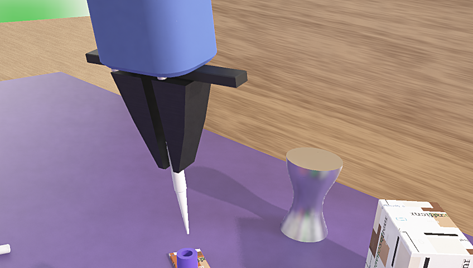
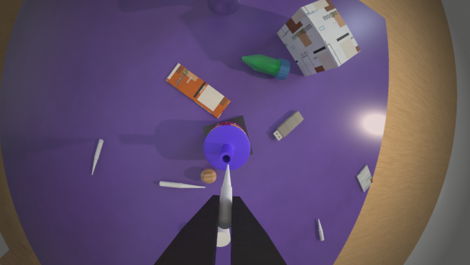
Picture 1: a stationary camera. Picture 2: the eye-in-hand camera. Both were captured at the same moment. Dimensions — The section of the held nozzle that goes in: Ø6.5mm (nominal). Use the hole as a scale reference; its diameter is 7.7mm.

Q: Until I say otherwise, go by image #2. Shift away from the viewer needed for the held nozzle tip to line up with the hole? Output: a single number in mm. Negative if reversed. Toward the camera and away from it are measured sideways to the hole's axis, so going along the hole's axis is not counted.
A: 0
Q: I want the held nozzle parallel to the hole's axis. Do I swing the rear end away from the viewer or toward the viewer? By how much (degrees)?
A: Toward, 9°
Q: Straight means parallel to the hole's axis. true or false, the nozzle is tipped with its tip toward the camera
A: true
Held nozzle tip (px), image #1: (188, 233)
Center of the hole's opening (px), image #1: (186, 253)
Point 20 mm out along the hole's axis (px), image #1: (186, 226)
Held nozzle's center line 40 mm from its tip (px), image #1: (179, 181)
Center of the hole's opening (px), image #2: (226, 159)
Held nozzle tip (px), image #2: (228, 165)
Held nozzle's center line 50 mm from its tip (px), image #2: (225, 203)
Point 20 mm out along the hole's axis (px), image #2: (225, 166)
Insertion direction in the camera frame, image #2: [-0.03, -0.17, 0.99]
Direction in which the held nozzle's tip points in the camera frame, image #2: [-0.01, -0.32, 0.95]
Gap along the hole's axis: 16 mm
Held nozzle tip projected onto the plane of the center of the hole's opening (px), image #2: (228, 159)
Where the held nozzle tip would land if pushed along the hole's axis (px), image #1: (188, 254)
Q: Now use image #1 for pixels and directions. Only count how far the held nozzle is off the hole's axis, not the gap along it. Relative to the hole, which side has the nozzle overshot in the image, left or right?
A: Right
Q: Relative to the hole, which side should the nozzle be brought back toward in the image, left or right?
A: Left
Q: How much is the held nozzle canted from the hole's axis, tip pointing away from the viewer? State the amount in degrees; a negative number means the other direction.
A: 6
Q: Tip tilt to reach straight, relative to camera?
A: 6° toward the camera.
